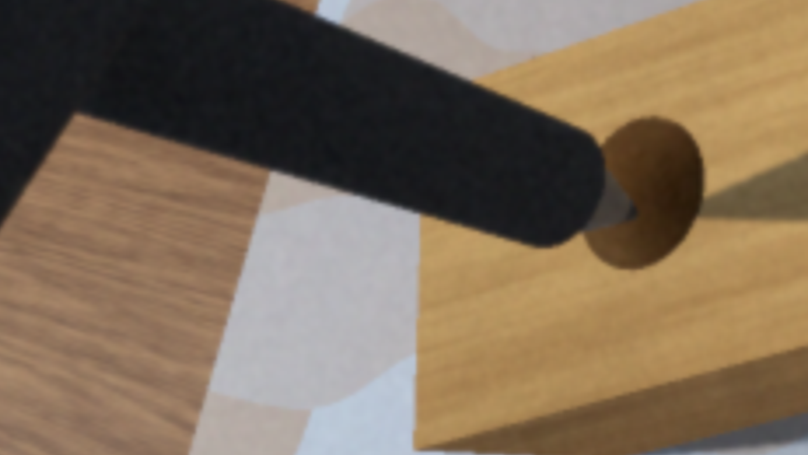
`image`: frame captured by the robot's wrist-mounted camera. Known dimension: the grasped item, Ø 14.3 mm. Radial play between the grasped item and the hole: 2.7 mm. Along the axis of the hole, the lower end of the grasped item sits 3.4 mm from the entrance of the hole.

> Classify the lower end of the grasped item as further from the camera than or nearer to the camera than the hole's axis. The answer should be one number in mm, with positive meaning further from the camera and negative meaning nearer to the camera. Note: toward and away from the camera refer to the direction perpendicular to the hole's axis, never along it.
-2.7
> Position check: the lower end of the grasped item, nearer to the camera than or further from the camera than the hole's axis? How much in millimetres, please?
nearer, 2.7 mm
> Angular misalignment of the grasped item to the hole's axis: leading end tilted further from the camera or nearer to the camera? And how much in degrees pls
further, 1°
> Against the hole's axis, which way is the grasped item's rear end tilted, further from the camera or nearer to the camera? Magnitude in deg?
nearer, 1°
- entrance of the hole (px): (640, 191)
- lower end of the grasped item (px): (634, 214)
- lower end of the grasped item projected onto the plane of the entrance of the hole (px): (648, 219)
